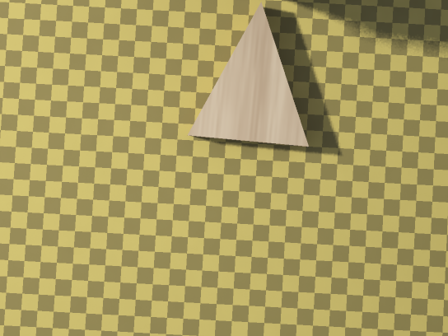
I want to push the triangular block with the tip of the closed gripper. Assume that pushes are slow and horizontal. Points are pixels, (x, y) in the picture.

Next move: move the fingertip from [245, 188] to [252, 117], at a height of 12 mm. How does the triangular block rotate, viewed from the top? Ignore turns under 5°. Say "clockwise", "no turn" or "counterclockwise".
no turn
